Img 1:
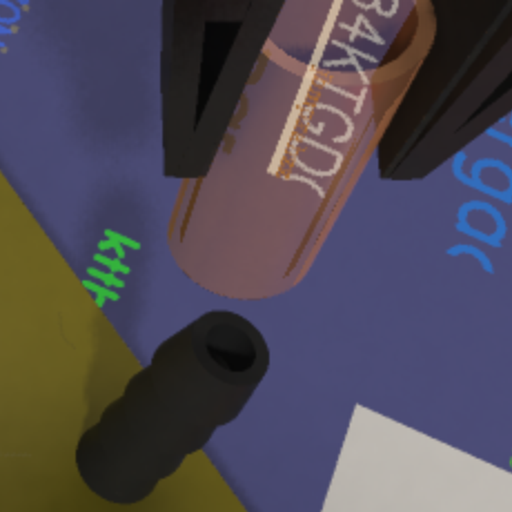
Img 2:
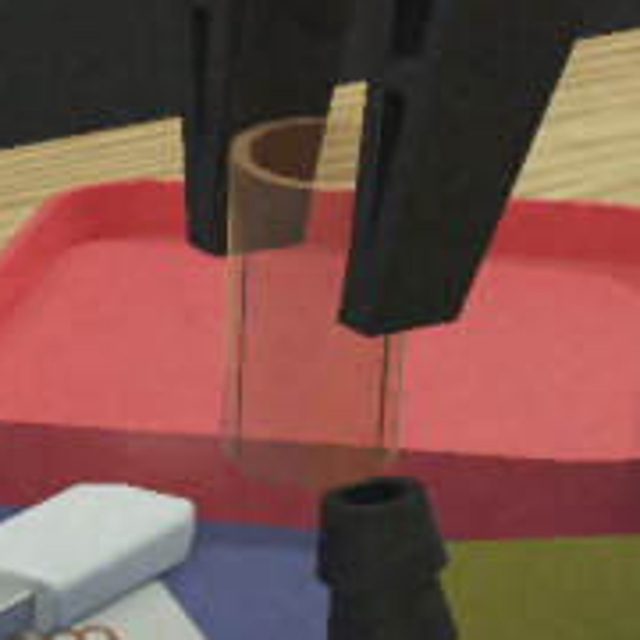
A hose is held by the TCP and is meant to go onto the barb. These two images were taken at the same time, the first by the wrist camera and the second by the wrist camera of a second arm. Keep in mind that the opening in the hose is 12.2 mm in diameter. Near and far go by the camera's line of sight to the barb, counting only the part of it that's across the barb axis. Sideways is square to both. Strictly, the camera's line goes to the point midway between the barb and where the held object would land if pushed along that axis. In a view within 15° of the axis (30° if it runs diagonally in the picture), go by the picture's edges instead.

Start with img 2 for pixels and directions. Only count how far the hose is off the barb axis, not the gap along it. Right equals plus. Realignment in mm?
4.8 mm
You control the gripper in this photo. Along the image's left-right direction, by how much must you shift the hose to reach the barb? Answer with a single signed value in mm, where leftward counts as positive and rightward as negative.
-4.8 mm
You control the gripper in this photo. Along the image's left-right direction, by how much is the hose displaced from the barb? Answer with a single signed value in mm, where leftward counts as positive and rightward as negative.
+4.8 mm
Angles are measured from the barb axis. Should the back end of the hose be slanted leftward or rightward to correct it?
It should be slanted leftward.
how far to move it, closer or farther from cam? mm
farther, 6.8 mm
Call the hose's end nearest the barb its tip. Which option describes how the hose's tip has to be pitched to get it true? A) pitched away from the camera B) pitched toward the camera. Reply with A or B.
B
